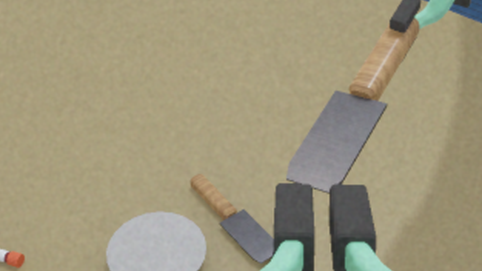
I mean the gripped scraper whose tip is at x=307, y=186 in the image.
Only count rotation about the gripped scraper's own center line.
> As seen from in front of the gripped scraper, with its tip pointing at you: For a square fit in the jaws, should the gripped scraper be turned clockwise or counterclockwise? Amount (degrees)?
Clockwise, 7°
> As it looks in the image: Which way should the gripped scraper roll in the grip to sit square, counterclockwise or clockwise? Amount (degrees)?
Clockwise, 7°
